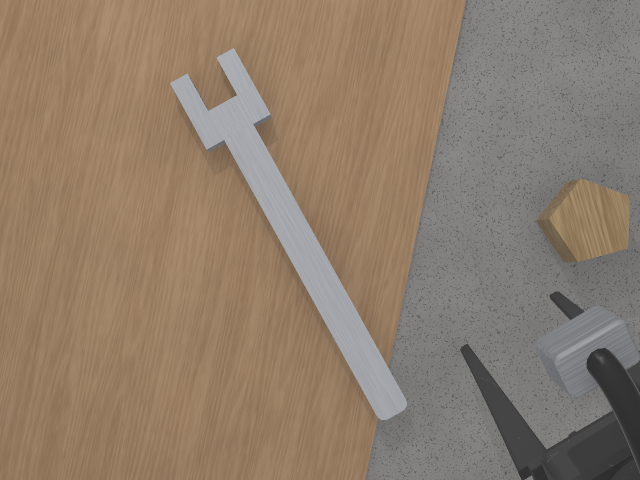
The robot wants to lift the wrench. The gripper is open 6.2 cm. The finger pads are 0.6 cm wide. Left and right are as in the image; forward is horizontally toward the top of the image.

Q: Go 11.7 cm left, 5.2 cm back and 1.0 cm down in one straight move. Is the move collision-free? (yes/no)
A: no
